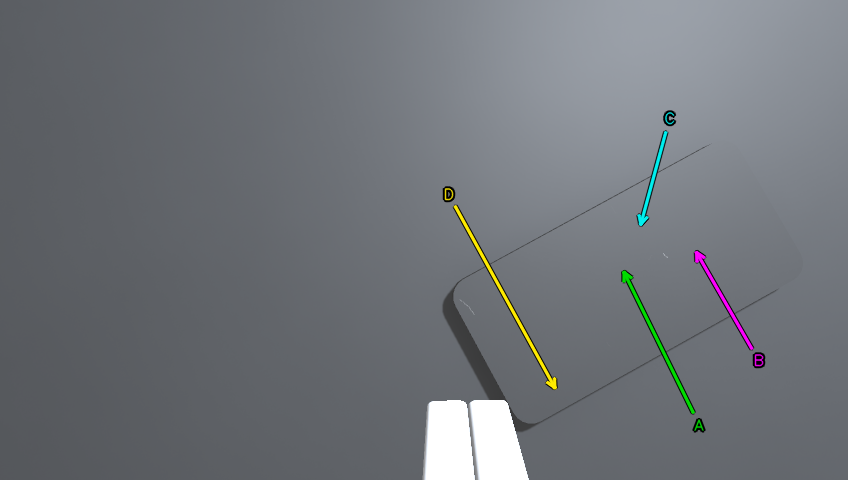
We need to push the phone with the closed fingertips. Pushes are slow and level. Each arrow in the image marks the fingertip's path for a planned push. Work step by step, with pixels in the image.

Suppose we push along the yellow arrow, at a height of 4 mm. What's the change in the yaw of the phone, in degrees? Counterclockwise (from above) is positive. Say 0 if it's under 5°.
Center of mass: (624, 279)
Path: (455, 206) to (554, 387)
Looking along the push, its line passes 51 mm right of the center of mass.
Pushing on the right turns it counterclockwise.
Answer: 42
